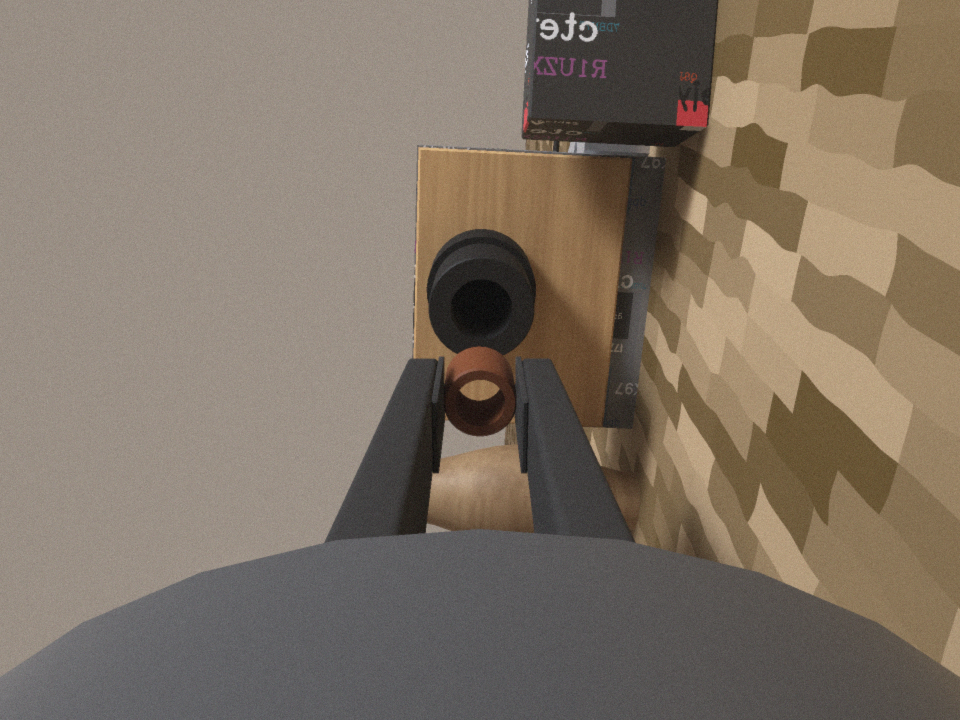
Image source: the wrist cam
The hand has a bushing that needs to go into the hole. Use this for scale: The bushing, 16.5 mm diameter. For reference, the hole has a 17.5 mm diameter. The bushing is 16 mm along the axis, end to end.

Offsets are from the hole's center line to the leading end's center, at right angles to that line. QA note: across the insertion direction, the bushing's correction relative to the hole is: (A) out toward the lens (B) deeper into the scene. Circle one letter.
A
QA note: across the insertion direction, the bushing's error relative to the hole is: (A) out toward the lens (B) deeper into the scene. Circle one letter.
B
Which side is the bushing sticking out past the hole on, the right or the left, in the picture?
left
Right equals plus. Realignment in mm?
1 mm
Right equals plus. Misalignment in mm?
-1 mm
